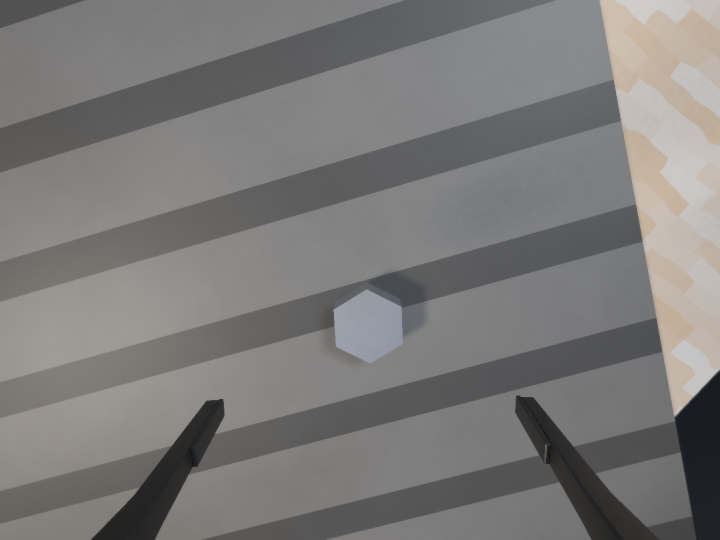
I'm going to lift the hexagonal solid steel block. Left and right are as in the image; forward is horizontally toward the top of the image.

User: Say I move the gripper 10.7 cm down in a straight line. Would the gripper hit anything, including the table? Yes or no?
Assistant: Yes
